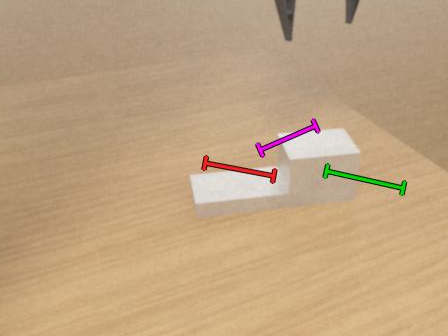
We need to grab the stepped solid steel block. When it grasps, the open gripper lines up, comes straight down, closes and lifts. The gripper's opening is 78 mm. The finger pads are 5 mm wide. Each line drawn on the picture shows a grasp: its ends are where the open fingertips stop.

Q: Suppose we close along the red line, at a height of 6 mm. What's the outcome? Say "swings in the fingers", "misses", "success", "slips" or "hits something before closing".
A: hits something before closing
